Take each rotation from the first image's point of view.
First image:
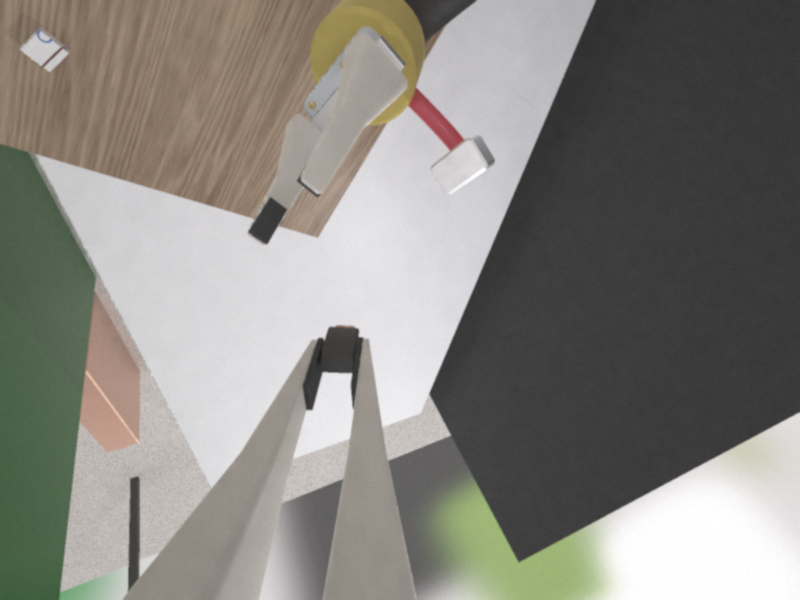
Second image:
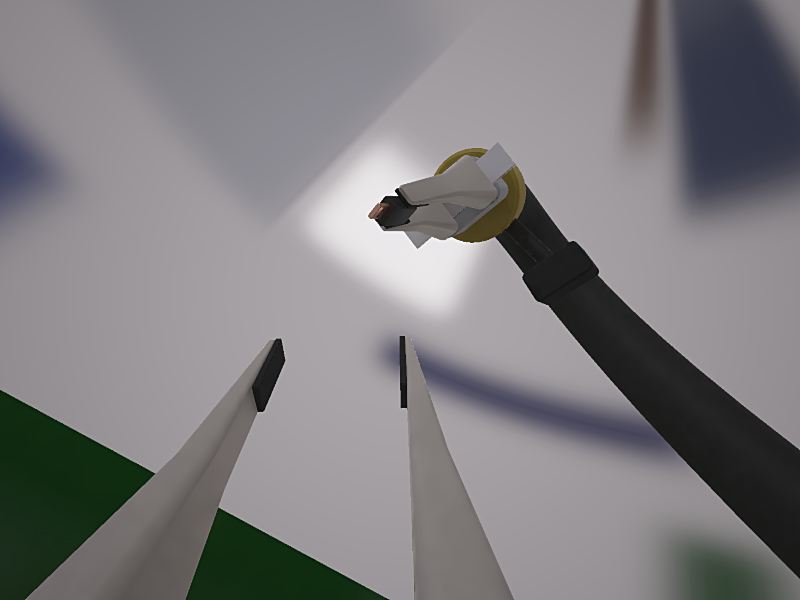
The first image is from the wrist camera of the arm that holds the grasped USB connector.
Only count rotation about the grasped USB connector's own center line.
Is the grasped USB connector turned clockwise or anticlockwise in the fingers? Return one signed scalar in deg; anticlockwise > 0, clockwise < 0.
-5.4
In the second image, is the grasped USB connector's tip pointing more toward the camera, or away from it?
Toward
